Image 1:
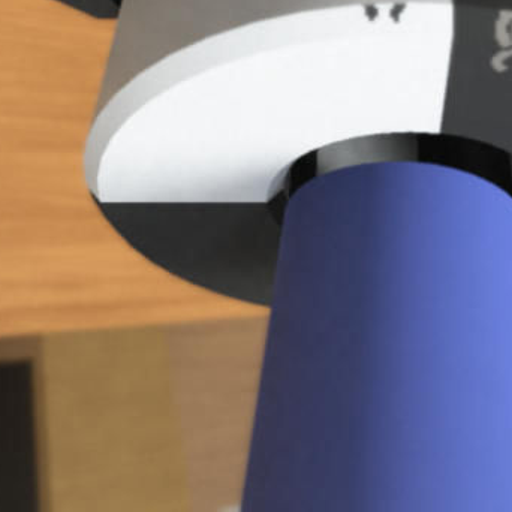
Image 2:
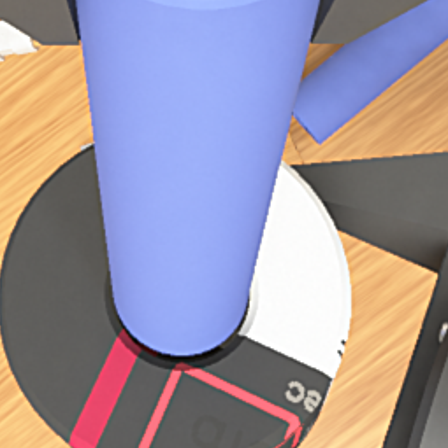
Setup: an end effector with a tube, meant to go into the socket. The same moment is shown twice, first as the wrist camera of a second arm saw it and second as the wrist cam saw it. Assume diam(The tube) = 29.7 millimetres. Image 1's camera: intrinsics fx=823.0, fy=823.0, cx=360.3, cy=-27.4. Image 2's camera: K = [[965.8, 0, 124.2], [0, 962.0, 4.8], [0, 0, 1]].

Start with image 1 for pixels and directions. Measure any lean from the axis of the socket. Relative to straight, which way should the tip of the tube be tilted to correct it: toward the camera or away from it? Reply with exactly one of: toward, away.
toward
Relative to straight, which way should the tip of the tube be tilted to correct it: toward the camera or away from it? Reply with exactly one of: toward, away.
toward
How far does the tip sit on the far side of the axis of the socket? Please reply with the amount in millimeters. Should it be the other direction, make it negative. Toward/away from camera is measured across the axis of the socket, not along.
0.0
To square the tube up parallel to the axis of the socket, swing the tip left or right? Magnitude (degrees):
Left, 4.0°
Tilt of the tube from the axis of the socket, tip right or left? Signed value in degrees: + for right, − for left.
4.0
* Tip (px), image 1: [404, 228]
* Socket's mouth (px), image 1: [403, 203]
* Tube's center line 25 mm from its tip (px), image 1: [395, 454]
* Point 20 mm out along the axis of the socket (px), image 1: [410, 373]
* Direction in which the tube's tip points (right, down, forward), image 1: [0.07, -0.70, 0.71]
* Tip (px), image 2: [180, 285]
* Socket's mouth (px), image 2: [181, 289]
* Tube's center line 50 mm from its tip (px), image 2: [185, 193]
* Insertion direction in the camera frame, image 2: [0.11, 0.53, 0.84]
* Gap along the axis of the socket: 3.2 mm
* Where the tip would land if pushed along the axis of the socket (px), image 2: [181, 289]
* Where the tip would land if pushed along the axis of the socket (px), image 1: [403, 203]
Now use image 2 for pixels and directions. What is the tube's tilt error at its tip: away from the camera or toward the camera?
The tip is off by 1.6° toward the camera.
